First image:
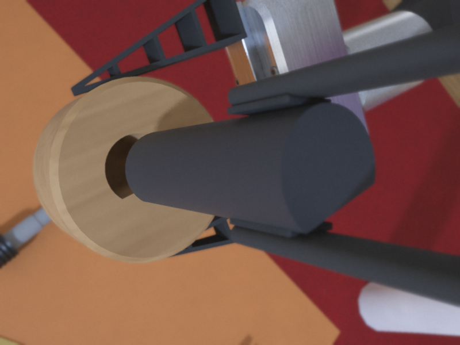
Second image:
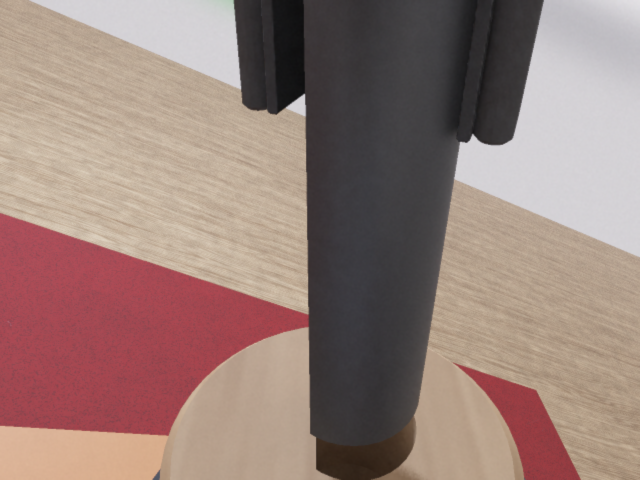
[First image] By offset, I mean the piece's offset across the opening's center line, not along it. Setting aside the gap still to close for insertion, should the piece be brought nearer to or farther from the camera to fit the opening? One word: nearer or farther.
nearer

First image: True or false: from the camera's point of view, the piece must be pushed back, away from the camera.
False

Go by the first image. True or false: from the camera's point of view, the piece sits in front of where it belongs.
False
